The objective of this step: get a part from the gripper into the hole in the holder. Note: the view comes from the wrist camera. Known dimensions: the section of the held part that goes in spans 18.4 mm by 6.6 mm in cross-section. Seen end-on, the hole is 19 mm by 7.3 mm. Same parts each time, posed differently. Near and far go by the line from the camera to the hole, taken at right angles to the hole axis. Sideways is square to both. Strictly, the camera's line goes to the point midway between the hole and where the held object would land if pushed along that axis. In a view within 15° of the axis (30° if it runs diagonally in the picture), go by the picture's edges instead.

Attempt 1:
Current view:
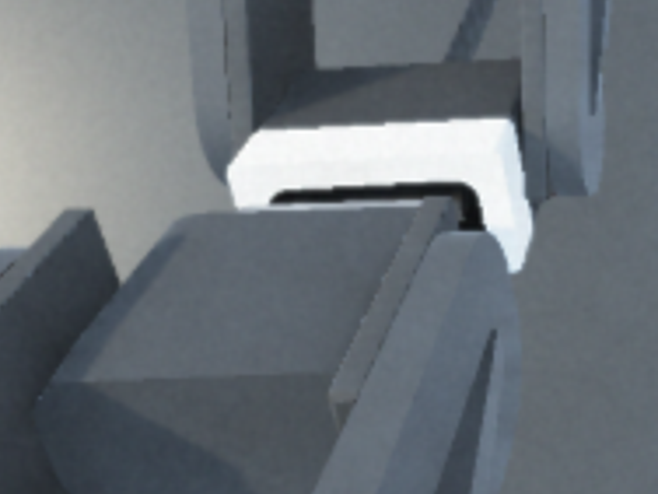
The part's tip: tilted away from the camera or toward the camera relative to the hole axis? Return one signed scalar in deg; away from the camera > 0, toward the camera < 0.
-1.4

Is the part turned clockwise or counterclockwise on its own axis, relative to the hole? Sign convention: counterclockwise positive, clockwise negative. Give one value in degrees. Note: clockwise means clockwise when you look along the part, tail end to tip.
-0.8

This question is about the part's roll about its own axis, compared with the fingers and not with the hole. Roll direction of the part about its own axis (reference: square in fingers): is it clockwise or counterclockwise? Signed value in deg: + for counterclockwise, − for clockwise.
0.0

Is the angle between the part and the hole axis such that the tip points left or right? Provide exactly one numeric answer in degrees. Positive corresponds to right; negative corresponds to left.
+0.7

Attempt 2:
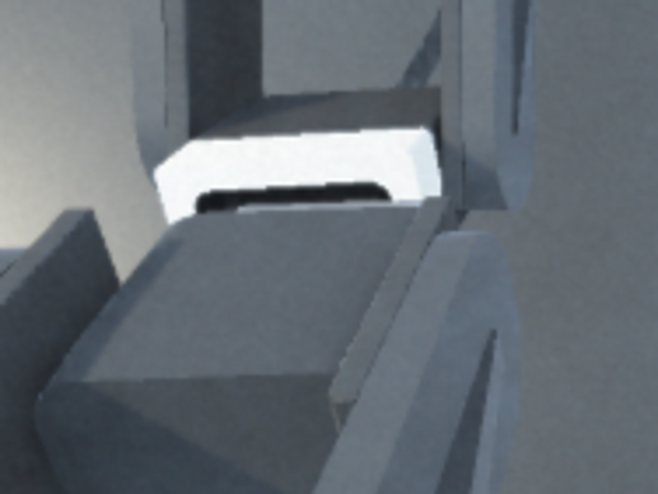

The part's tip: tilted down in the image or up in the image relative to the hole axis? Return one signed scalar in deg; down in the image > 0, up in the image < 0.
-6.9

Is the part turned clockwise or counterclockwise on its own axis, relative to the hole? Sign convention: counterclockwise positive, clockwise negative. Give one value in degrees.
-1.7

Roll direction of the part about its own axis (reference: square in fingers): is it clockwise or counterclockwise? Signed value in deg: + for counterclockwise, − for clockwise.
0.0

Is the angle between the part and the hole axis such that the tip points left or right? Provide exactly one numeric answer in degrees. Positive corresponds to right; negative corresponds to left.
-0.2

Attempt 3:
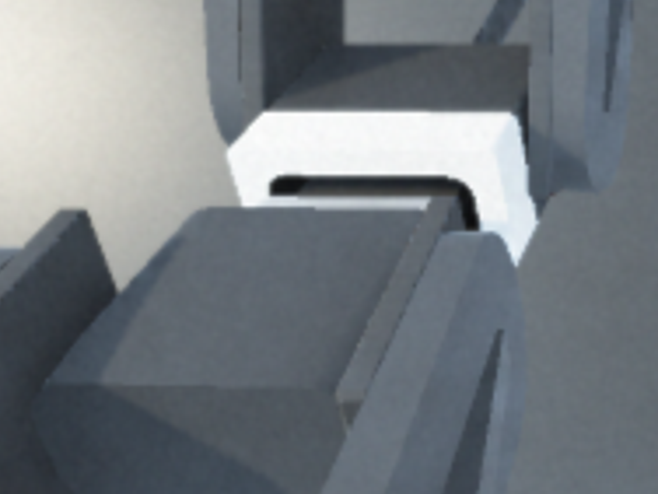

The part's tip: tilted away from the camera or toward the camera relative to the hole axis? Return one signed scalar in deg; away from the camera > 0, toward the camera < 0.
0.0

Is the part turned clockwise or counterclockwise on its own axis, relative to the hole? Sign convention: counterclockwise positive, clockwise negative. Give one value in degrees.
0.0

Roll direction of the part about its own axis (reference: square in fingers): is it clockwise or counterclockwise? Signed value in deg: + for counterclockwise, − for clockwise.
+0.1

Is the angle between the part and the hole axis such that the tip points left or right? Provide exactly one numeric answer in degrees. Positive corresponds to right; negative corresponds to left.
0.0
